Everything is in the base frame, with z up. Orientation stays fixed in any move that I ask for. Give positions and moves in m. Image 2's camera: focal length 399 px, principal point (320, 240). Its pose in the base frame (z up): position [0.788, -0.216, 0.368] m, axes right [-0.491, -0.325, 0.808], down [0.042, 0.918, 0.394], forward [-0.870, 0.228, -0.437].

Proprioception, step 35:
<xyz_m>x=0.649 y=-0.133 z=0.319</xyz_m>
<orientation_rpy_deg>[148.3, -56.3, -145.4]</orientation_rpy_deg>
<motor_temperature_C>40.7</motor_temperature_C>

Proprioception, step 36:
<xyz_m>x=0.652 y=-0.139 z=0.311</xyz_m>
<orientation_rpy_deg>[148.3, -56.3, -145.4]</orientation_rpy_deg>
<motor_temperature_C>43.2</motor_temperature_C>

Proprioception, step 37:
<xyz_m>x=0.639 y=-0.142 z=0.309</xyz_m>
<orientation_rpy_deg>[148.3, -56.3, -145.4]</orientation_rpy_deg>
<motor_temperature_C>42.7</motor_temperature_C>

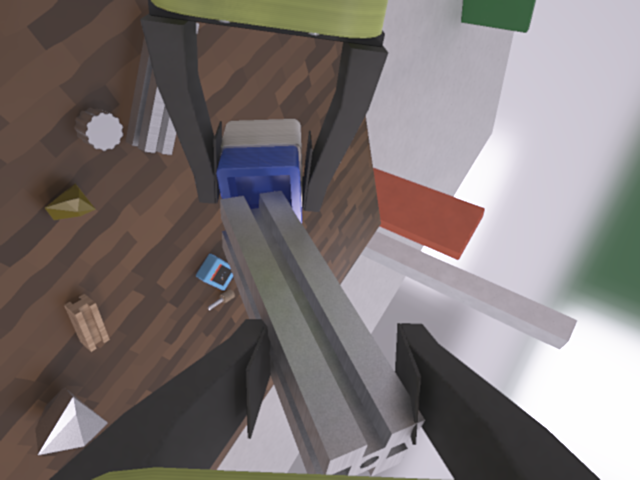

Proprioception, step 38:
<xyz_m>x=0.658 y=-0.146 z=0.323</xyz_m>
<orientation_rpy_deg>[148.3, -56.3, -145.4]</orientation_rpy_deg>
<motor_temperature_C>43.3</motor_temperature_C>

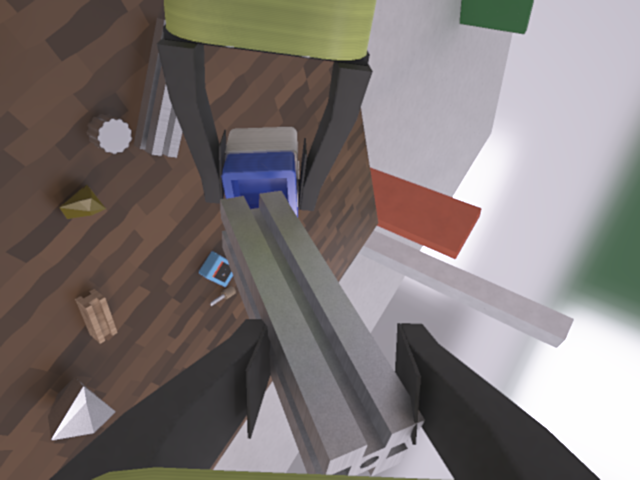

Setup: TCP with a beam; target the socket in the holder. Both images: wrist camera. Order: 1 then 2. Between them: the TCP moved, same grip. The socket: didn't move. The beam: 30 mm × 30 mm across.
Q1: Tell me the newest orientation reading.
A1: [148.3, -56.3, -145.4]

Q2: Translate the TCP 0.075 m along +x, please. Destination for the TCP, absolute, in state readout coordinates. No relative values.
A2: x=0.733 y=-0.146 z=0.323

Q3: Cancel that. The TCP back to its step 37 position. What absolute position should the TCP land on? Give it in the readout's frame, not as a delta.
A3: x=0.639 y=-0.142 z=0.309
